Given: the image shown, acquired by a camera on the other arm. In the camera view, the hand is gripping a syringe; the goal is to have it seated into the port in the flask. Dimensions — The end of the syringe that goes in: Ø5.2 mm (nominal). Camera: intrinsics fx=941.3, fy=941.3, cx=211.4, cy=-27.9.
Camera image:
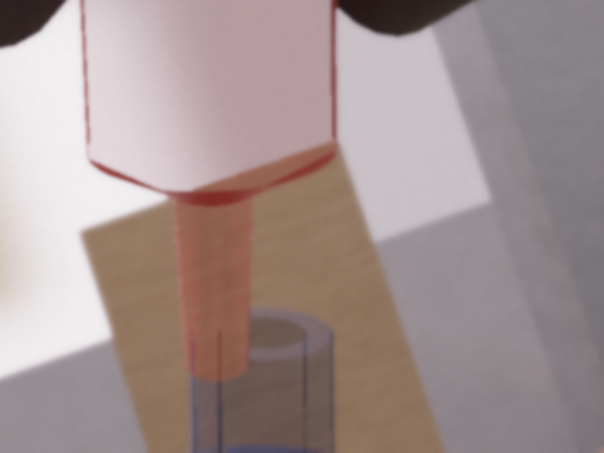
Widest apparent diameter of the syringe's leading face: 63 px
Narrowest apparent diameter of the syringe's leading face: 34 px
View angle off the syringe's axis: 60°
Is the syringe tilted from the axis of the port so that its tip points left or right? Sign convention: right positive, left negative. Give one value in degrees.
1
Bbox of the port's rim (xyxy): [218, 317, 305, 348]
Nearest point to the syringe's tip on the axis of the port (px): [261, 325]
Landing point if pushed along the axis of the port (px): [217, 370]
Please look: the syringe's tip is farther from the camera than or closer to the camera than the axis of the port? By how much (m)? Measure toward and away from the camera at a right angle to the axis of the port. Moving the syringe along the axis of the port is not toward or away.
0.007 m closer
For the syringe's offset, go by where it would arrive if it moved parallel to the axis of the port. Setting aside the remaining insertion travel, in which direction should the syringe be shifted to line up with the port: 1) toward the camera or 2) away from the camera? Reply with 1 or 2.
2
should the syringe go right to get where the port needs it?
yes
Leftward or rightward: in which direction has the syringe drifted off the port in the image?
Leftward
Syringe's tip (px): [217, 363]
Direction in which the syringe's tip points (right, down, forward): [0.03, 0.99, 0.13]
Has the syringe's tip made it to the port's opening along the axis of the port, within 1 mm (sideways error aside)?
Yes
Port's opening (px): [261, 332]
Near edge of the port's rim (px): [263, 348]
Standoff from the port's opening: 0.000 m
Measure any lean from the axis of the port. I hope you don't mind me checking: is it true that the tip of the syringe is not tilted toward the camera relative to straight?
Yes
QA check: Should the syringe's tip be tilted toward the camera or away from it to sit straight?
The tip should be tilted 9° toward the camera.
